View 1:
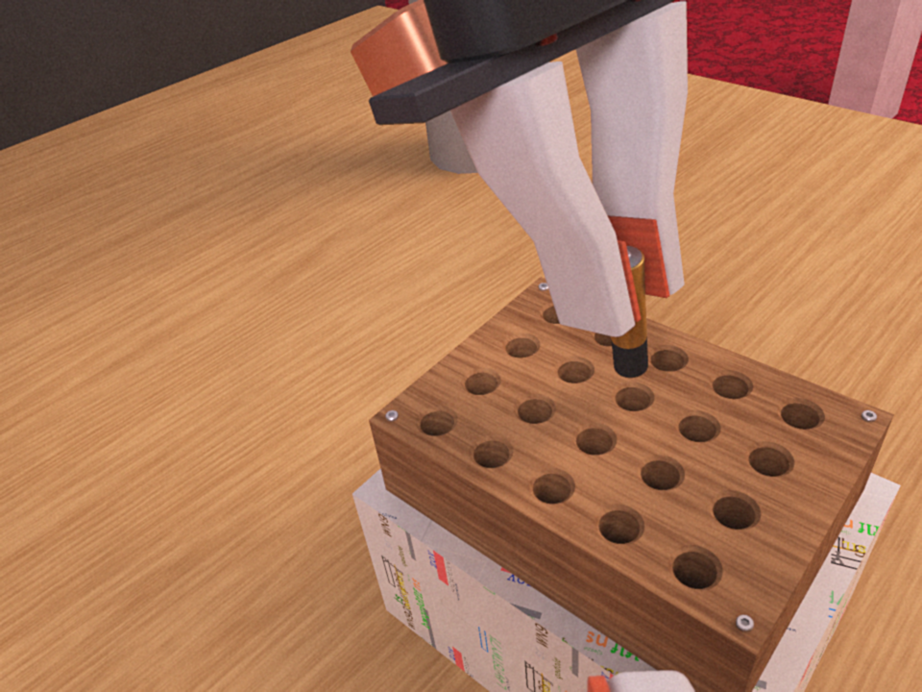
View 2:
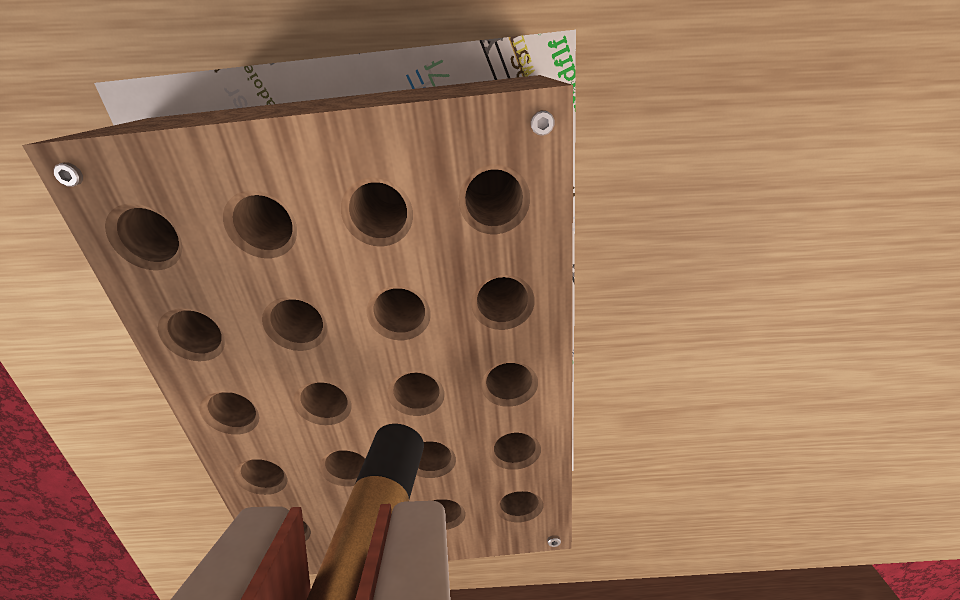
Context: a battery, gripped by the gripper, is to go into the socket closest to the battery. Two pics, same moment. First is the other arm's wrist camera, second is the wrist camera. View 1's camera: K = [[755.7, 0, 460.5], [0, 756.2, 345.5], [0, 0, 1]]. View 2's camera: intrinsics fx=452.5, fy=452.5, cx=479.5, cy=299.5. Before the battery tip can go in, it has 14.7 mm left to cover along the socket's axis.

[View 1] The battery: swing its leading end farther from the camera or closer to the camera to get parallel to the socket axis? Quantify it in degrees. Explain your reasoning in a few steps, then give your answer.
Leading end at x=630, y=366
10 mm back along its center line: x=629, y=343
If it were straight, that would be at x=632, y=341
The difference has a component of 2.5 px closer to the camera
At about 2.16 px/mm, that's 2.5 / 2.16 = 1.2 mm
Its rear end leans asin(1.2 / 10) = 7° that way, so its leading end points farther from the camera
Answer: 7 deg closer
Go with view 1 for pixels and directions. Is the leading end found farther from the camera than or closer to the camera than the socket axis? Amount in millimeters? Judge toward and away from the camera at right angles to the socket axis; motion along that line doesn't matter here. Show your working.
View 1: leading end at x=630, y=366, socket at x=632, y=396
View 2: leading end at x=399, y=440, socket at x=416, y=394
Let g be the gap along the axis, d the offset away from view 1's camera, and s the offset to the right in view 1
s ≈ -1.3 mm
In view 1 it looks 9.3 mm out along the axis: 0.72 g + 0.7 d = 9.3
In view 2 it looks 9.8 mm out along the axis: 0.65 g - 0.51 d + 0.56 s = 9.8
Solving: g = 14.7 mm, d = -1.9 mm
Answer: 1.9 mm closer
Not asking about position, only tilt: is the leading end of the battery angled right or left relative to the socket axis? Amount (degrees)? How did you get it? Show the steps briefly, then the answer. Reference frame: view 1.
Leading end at x=630, y=366
10 mm back along its center line: x=629, y=343
If it were straight, that would be at x=632, y=341
The difference has a component of 3.0 px left
At about 3.42 px/mm, that's 3.0 / 3.42 = 0.9 mm
Its rear end leans asin(0.9 / 10) = 5° that way, so its leading end points right
Answer: 5 deg right
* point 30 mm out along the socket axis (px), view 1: x=638, y=324
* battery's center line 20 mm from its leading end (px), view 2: x=369, y=527
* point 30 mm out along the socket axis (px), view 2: x=402, y=504
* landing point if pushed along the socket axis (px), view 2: x=406, y=394
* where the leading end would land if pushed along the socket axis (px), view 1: x=628, y=399
